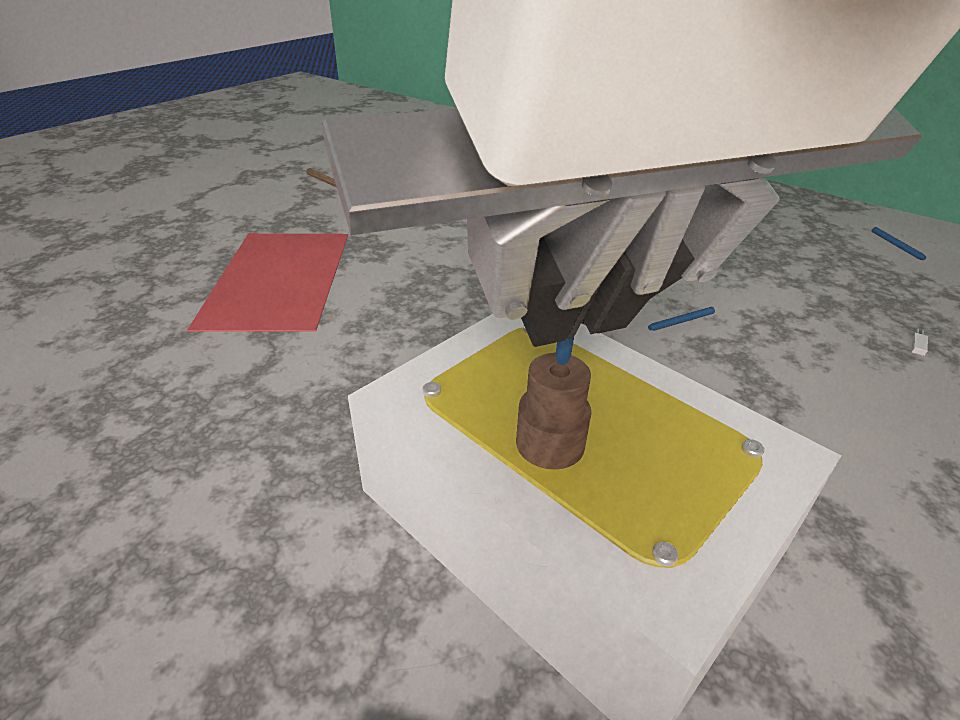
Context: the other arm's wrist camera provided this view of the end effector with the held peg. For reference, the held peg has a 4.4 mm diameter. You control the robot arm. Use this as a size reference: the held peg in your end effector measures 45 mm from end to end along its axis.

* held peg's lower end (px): (562, 361)
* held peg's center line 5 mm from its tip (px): (564, 348)
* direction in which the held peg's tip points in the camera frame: [-0.02, 0.74, 0.67]
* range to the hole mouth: 17.1 cm
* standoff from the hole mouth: 3 mm
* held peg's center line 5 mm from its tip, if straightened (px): (564, 347)
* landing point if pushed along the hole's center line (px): (561, 369)
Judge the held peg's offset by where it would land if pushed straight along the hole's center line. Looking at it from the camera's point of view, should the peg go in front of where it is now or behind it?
front
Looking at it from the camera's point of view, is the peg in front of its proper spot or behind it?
behind
